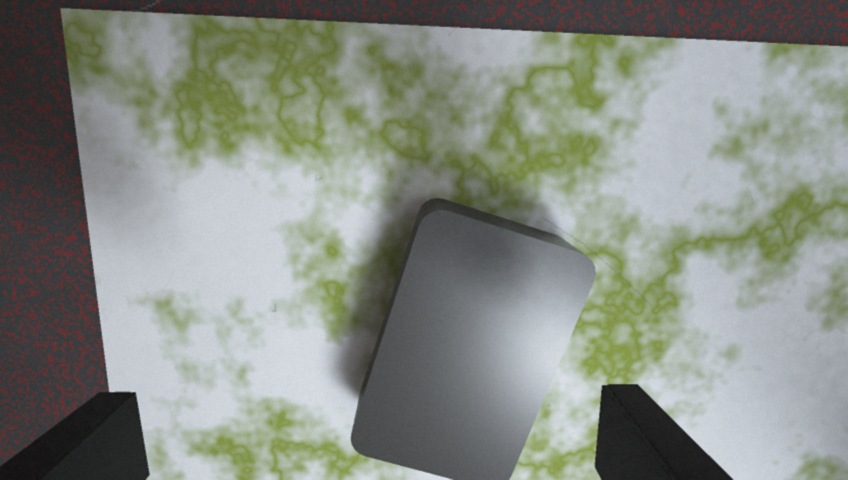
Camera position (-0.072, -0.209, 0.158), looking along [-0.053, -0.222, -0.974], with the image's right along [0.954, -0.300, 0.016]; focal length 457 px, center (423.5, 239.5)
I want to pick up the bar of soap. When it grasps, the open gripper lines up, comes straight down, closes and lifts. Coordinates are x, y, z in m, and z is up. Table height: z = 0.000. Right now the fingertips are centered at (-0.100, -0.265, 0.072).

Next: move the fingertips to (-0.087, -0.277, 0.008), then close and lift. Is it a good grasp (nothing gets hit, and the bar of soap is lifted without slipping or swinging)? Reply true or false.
true
